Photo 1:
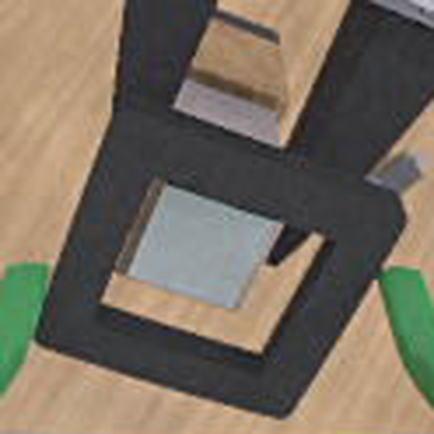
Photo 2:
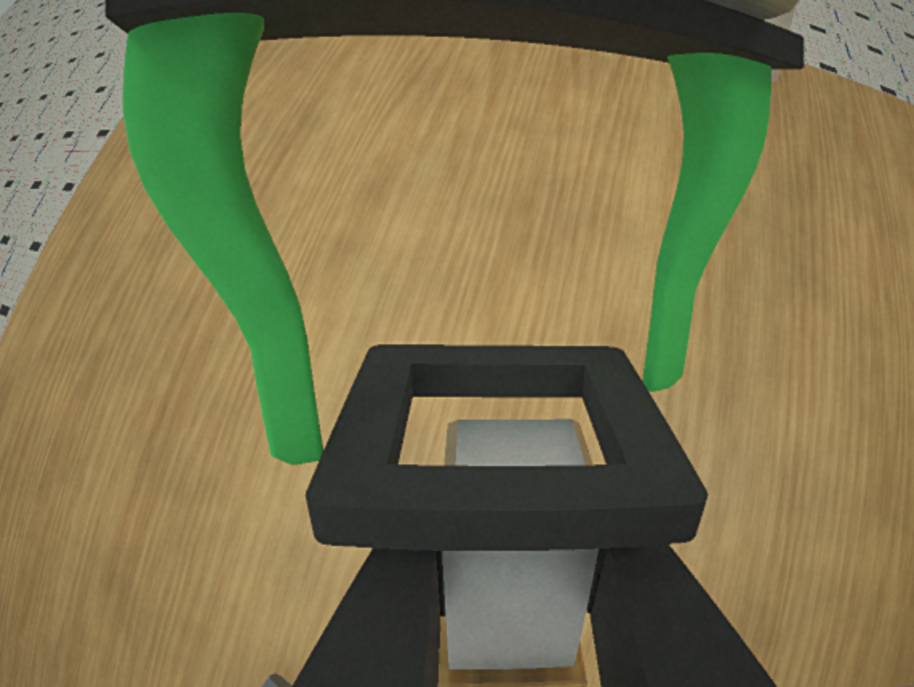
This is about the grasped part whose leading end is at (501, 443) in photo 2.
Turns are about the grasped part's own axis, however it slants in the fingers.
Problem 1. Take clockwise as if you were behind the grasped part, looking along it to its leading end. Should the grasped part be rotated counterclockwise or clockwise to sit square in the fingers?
counterclockwise

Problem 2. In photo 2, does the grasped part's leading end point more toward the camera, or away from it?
away

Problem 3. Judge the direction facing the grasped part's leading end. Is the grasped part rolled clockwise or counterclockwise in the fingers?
counterclockwise

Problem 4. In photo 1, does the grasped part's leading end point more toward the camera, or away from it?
away

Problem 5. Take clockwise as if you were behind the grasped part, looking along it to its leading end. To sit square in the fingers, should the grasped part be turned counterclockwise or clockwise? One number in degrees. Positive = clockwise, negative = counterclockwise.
-21
